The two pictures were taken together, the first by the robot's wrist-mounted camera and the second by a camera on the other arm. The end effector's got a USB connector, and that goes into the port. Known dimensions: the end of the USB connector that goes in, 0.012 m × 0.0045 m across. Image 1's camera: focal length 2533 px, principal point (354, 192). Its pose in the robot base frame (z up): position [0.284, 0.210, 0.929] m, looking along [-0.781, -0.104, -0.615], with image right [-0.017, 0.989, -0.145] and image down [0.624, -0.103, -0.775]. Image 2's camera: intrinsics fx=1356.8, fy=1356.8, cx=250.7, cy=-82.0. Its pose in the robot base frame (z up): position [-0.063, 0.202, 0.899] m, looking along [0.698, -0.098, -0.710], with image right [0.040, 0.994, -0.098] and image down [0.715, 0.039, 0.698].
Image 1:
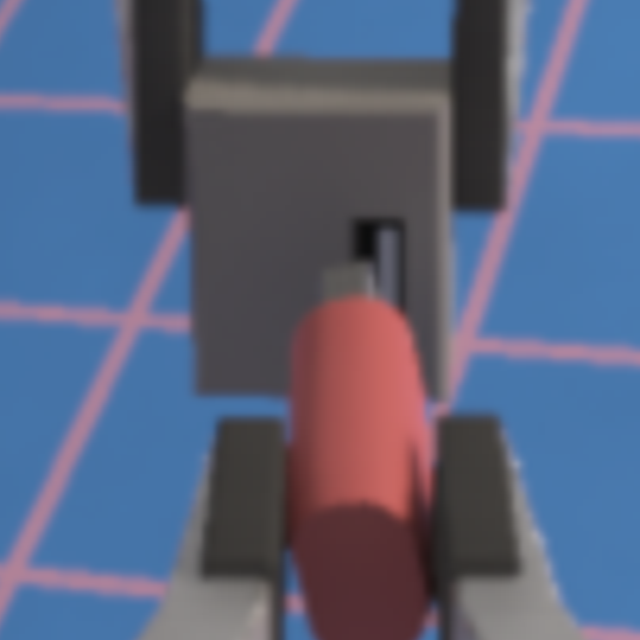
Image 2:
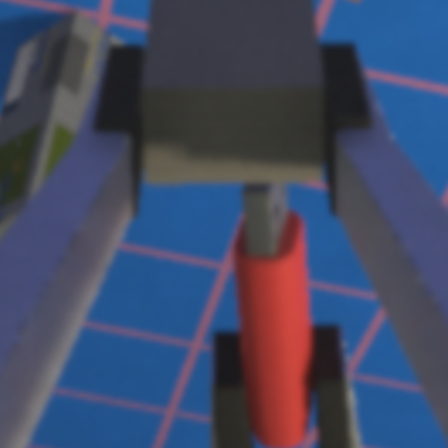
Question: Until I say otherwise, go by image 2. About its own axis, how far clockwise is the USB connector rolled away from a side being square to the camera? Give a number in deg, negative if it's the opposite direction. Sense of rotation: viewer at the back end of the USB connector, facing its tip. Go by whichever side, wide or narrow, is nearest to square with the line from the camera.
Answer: -13.2
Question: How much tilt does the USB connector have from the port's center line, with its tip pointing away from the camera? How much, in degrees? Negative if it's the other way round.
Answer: 0.0
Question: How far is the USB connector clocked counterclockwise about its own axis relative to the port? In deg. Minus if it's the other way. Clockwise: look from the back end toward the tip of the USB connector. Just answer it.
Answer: 12.0
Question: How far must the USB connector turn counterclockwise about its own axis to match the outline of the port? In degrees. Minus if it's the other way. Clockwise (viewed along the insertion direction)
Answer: -12.0
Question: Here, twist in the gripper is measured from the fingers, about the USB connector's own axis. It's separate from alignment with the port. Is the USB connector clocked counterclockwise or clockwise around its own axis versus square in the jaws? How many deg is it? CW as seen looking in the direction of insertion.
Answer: counterclockwise, 12.0 degrees
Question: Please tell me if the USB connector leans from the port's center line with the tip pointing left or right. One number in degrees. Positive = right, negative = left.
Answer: -3.9
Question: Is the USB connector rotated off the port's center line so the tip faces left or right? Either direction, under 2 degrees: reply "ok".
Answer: left
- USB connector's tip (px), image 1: (358, 326)
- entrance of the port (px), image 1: (377, 279)
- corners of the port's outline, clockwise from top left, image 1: (350, 216), (404, 217), (404, 342), (351, 341)
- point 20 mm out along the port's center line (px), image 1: (364, 360)
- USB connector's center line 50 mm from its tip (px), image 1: (360, 579)
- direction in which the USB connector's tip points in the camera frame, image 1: [0.00, -0.31, 0.95]
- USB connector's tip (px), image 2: (262, 169)
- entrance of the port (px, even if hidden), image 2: (270, 119)
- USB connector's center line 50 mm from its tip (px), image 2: (282, 417)
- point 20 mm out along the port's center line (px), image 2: (270, 228)
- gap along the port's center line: 9.6 mm
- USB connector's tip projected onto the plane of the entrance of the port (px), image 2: (262, 116)
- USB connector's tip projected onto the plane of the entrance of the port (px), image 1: (365, 288)
